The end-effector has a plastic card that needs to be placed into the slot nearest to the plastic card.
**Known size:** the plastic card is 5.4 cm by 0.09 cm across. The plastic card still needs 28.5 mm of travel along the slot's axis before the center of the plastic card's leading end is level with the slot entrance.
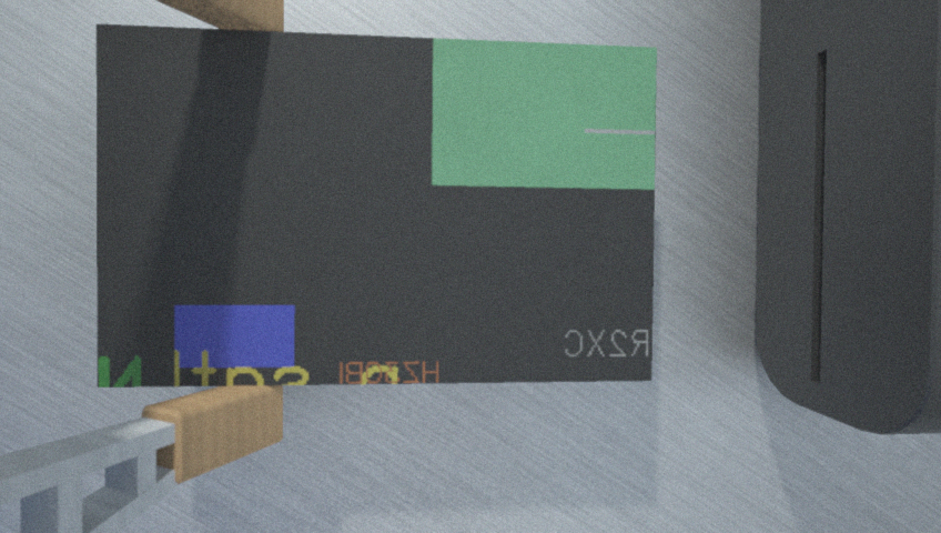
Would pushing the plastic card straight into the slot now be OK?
Yes. It's lined up and straight, so slide it straight in.
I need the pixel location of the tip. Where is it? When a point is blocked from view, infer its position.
(653, 215)
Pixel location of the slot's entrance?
(818, 217)
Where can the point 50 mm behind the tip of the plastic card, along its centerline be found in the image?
(342, 210)
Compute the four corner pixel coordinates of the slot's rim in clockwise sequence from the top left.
(817, 54), (826, 50), (820, 382), (810, 379)
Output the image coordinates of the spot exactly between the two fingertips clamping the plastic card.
(267, 211)
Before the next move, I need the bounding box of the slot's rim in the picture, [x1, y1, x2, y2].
[810, 50, 826, 382]
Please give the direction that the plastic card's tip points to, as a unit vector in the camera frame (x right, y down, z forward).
[1.00, 0.01, 0.09]
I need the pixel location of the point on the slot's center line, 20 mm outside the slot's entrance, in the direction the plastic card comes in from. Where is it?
(703, 216)
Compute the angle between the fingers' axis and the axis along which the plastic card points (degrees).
60°
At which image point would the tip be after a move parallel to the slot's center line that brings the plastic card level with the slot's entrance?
(818, 217)
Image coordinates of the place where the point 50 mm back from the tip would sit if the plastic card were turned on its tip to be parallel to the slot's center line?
(342, 210)
